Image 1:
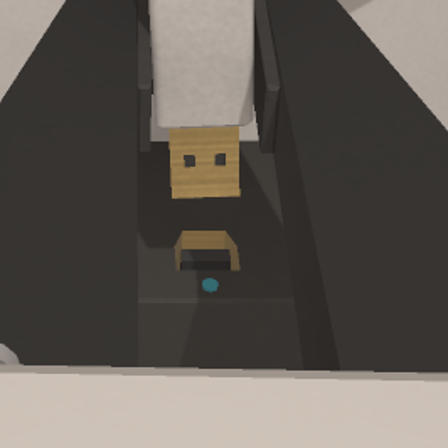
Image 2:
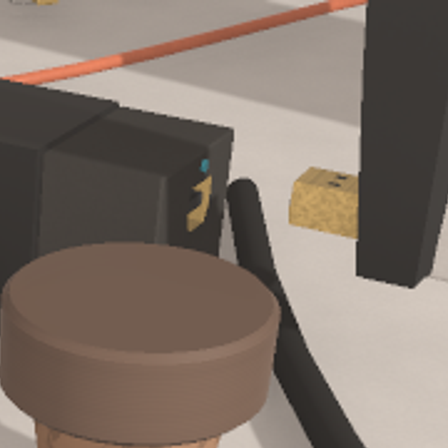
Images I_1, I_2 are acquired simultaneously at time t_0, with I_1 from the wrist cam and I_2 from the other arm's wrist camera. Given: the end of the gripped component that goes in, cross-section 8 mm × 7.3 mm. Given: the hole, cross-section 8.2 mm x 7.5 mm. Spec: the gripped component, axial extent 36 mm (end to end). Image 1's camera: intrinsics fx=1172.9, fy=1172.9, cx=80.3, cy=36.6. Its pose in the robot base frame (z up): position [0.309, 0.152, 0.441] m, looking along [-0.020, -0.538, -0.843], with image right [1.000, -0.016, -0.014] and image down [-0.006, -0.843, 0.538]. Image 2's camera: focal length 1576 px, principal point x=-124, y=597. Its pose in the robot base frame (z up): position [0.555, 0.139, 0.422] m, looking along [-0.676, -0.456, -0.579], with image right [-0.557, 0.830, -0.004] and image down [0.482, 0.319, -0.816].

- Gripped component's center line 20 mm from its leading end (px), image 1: x=200, y=39
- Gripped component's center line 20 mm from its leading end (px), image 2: x=425, y=223
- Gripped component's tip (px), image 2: x=297, y=196
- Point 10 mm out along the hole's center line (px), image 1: x=209, y=191

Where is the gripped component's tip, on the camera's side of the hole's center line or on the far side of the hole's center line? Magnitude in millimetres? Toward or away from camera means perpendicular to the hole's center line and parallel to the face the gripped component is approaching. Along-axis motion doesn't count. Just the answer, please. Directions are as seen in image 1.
Camera's side, 4 mm

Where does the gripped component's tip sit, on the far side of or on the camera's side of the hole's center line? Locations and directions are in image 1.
Camera's side
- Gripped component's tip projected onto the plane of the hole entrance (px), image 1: x=199, y=274
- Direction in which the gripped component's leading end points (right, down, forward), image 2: [-0.86, -0.31, 0.40]
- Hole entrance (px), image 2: x=198, y=205
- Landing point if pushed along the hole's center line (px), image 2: x=205, y=176

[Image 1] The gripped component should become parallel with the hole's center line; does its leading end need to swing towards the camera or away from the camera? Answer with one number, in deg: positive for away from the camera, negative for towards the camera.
1
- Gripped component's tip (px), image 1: x=204, y=179

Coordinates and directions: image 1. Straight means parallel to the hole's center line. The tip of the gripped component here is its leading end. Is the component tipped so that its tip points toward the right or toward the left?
Its tip points toward the right.

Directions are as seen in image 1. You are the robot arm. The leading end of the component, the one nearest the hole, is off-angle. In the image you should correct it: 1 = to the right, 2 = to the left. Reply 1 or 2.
2
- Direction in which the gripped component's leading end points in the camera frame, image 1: [0.07, 0.85, 0.52]
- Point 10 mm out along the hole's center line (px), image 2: x=256, y=217
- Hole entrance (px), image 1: x=206, y=250
